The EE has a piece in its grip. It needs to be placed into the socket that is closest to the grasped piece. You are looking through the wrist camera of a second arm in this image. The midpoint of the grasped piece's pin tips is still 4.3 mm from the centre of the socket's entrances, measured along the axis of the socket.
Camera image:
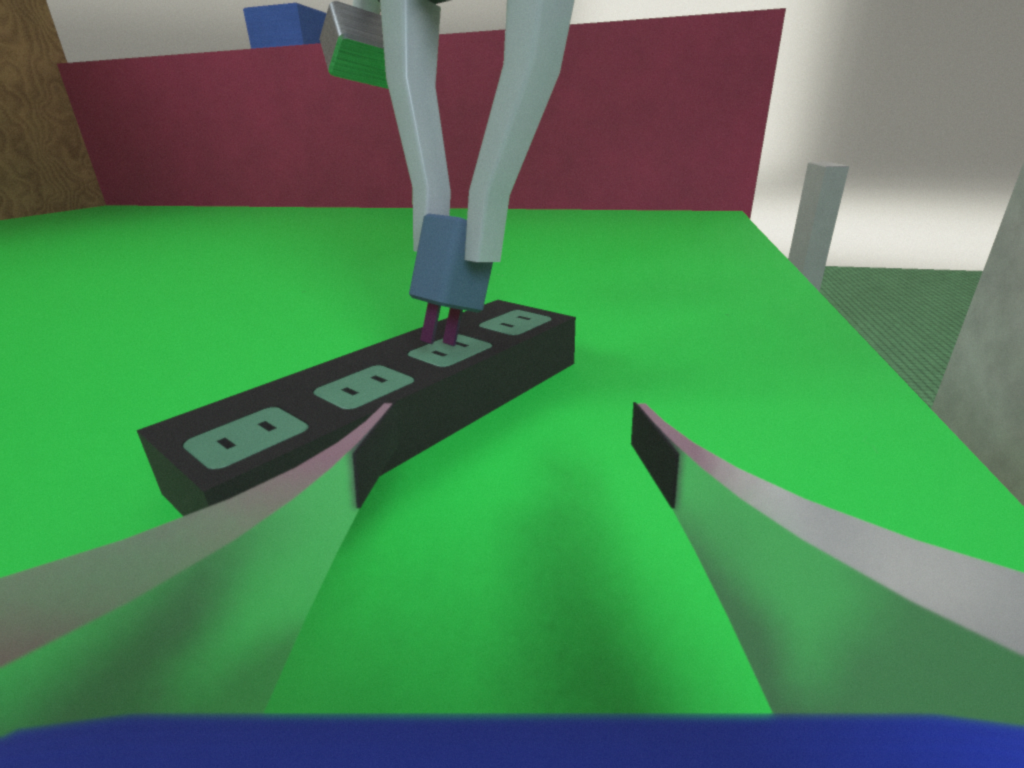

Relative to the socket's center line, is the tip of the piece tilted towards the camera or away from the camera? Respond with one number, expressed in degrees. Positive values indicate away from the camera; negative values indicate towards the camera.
-14
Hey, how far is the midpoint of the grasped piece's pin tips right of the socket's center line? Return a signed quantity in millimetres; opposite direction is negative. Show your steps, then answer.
Tip at (437,343), socket at (450,348)
Gap along the axis ≈ 4.3 mm
Pushed straight in, it lands at (438,353)
Its miss has a component of 11.9 px left
Scale that way ≈ 2.41 px/mm
Offset = 11.9 / 2.41 = 4.9 mm
=> -4.9
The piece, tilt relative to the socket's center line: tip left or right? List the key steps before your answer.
Tip at (437,343)
30 mm back along its center line: (452,271)
If it were straight, that would be at (431,271)
The difference has a component of 21.8 px right
At about 2.56 px/mm, that's 21.8 / 2.56 = 8.5 mm
Its rear end leans asin(8.5 / 30) = 16° that way, so its tip points left
=> Left
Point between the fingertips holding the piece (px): (455,256)
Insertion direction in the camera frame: [0.02, 0.90, 0.44]
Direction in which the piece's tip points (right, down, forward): [-0.22, 0.96, 0.16]
